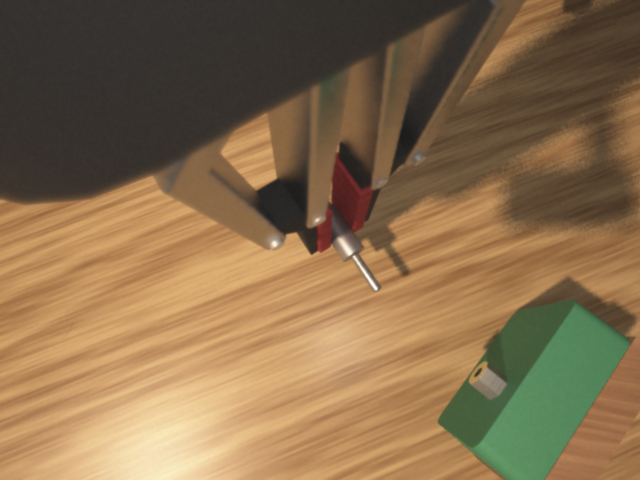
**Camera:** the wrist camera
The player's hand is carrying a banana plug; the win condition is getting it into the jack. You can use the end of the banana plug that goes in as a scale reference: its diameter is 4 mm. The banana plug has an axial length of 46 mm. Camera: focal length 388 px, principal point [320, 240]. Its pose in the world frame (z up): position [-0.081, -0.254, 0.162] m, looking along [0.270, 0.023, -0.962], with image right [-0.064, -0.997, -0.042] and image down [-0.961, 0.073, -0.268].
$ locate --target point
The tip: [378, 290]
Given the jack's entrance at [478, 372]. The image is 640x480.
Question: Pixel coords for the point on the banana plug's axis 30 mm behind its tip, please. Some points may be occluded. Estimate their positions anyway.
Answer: [338, 232]
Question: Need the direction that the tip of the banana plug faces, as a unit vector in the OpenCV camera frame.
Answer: [0.53, 0.81, -0.24]
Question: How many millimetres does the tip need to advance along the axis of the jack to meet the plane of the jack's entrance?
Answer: 48.5 mm
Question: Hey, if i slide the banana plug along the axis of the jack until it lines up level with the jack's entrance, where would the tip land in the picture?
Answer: [477, 371]
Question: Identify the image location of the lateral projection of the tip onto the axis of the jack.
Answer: [377, 291]
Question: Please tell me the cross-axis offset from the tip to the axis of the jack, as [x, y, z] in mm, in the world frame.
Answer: [-0.4, 0.4, 1.6]
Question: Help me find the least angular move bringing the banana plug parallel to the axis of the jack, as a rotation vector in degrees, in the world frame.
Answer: [0, 0, 17]
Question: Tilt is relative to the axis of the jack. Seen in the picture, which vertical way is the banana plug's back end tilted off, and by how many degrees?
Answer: Up, 17°
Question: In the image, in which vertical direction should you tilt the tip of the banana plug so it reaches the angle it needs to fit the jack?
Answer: Up
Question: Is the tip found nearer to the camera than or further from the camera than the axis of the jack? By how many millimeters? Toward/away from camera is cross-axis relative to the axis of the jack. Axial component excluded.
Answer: Further, 1.6 mm
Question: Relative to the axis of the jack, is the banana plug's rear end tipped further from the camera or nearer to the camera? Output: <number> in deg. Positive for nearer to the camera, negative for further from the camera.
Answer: -3
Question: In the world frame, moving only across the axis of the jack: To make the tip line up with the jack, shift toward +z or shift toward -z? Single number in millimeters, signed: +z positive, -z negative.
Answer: +1.6
